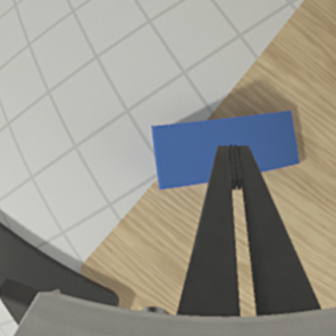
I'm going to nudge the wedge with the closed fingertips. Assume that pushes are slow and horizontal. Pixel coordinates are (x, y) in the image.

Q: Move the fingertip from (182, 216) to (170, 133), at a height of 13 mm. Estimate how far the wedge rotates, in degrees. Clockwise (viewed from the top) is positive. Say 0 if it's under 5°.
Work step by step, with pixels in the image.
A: In the image, it goes mostly up.
The center of mass is at (211, 150).
The push's line passes left of the center of mass.
Pushing up, left of the center of mass, turns it clockwise.
Answer: 37
